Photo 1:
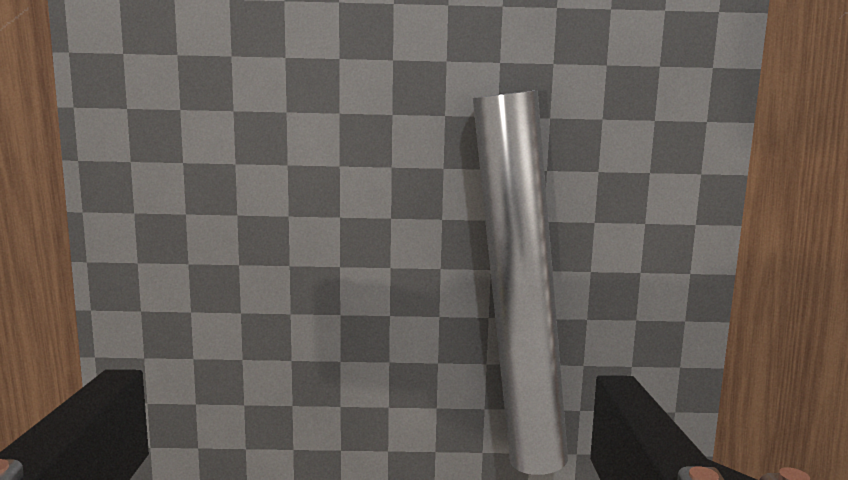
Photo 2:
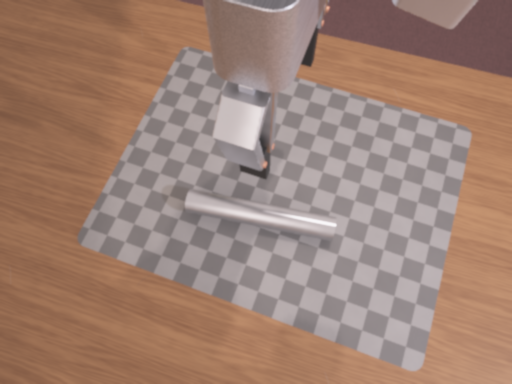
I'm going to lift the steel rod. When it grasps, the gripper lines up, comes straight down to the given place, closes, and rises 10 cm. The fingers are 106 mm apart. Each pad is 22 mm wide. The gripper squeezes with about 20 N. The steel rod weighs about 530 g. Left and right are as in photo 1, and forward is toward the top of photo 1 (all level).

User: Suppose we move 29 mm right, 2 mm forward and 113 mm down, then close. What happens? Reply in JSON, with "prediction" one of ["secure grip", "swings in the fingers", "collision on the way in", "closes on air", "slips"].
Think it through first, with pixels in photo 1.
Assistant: Open fingertips: (330, 277) and (593, 280)
Their height above the table: 7 mm
Way in: clear.
The fingers overlap it by 17 mm from their tips.
Width at the pads: 25 mm
Once gripped, the pads press on it head-on.
Weight: about 530 g
Center of mass: (522, 287), 2 mm horizontally from the middle of where it's gripped
The pads can hold that.
Answer: {"prediction": "secure grip"}

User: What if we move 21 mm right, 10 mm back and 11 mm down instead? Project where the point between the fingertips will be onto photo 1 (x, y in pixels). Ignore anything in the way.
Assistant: (454, 432)

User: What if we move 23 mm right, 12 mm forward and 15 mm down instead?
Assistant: (464, 343)

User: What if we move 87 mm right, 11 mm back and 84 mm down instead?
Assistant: (624, 335)

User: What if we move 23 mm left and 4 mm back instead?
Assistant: (272, 430)

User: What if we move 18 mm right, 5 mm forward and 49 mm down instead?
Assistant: (440, 326)

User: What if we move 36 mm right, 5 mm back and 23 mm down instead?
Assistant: (510, 393)

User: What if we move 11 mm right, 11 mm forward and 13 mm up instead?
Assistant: (418, 397)

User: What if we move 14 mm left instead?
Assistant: (311, 416)
